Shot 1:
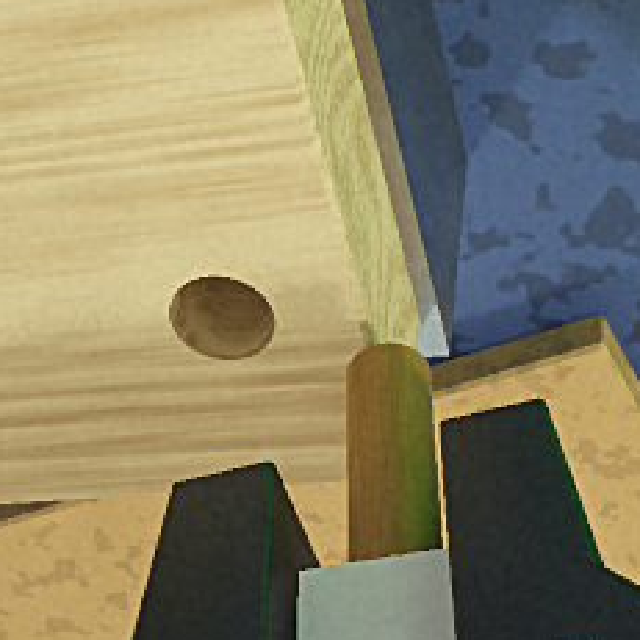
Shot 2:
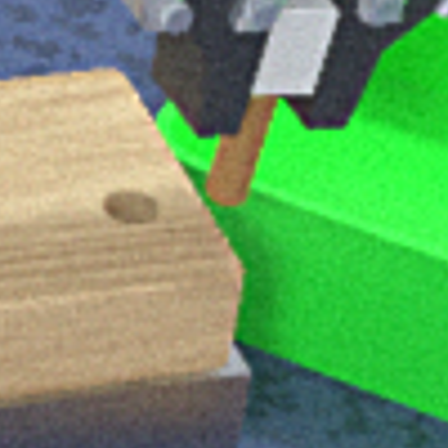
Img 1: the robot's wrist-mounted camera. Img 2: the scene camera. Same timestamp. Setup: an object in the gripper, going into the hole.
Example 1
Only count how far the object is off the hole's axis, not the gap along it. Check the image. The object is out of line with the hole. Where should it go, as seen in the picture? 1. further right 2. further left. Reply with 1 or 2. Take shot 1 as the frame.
2

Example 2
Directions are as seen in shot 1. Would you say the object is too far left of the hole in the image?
No

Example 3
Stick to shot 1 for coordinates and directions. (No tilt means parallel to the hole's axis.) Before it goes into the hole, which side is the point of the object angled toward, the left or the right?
It's angled toward the left.

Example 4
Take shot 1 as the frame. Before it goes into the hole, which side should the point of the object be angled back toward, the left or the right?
It should be angled back toward the right.
